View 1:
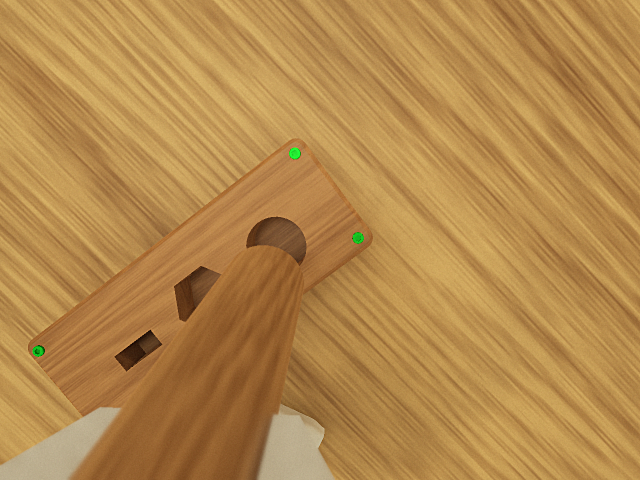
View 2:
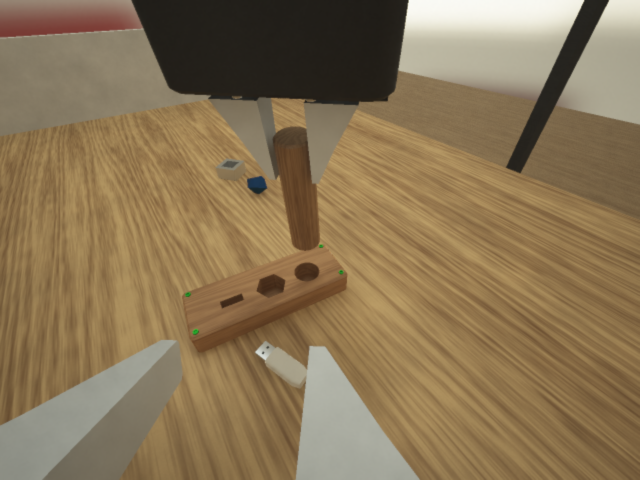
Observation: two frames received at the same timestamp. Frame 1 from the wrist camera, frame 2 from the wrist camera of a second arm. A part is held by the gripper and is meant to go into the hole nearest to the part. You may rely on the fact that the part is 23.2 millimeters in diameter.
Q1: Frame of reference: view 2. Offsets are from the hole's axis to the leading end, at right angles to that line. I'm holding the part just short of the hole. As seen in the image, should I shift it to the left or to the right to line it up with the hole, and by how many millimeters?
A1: To the left, 1 mm
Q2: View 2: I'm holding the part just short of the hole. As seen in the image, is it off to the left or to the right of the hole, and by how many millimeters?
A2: To the right, 1 mm
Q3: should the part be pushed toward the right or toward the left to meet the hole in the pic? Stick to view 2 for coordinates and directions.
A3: toward the left
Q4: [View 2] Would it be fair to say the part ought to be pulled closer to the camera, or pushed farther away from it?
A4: pushed
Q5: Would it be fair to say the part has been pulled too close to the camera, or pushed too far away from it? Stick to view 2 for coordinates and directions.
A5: pulled
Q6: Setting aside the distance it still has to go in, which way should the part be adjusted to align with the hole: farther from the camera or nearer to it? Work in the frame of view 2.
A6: Farther
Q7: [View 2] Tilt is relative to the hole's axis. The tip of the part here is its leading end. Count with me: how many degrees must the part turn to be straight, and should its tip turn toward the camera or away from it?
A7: 7.6 degrees, toward the camera.
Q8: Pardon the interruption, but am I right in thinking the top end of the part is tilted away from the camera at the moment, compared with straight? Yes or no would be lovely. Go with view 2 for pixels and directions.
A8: No
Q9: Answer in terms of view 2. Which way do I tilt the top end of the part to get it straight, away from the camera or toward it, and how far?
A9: Away from the camera, 7.6 degrees
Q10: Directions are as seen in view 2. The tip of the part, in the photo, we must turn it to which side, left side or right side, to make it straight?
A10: left
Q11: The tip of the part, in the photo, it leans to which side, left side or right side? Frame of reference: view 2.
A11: right
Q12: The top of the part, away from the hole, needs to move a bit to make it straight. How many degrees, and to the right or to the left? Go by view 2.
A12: 2.4° to the right
